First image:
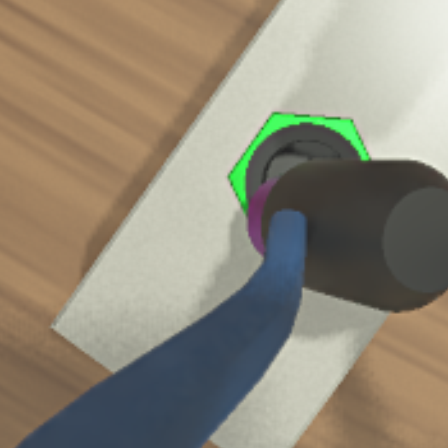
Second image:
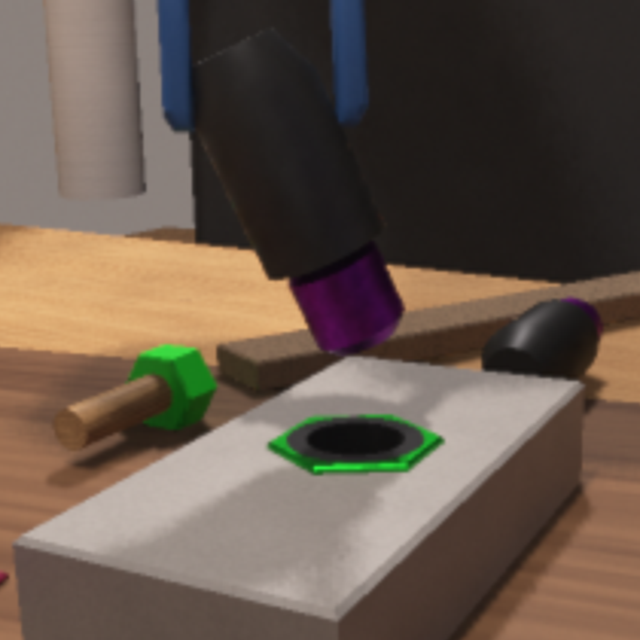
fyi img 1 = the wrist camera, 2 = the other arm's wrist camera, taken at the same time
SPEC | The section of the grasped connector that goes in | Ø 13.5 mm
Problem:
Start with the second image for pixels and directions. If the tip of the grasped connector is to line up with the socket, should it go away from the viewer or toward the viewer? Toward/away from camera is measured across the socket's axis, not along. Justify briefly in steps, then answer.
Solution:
Tip at [366, 339], socket at [355, 438]
Gap along the axis ≈ 12.9 mm
Pushed straight in, it lands at [367, 426]
Its miss has a component of 12.1 px away from the viewer
Scale that way ≈ 2.31 px/mm
Offset = 12.1 / 2.31 = 5.2 mm
Final answer: Toward
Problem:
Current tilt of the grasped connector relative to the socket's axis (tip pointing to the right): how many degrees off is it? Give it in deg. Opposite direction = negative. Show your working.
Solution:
Tip at [366, 339]
30 mm back along its center line: [276, 143]
If it were straight, that would be at [363, 121]
The difference has a component of 87.4 px to the left
At about 7.48 px/mm, that's 87.4 / 7.48 = 11.7 mm
Its rear end leans asin(11.7 / 30) = 23° that way, so its tip points to the right
Final answer: 23
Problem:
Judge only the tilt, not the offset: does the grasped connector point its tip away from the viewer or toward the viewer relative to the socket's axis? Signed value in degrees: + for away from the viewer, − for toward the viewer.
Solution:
3
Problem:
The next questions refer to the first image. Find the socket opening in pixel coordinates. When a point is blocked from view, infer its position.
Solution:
[306, 183]
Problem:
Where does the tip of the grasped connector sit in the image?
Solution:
[286, 219]
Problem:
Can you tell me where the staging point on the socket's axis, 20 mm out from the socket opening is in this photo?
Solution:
[303, 186]
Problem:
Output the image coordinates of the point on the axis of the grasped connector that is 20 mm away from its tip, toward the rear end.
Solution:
[342, 227]
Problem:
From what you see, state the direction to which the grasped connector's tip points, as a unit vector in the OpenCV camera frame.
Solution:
[-0.39, 0.12, 0.91]
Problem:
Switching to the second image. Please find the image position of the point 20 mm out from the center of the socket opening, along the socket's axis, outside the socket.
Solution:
[352, 298]
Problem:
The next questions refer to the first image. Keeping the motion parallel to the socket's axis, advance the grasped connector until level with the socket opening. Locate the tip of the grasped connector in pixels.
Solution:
[289, 214]
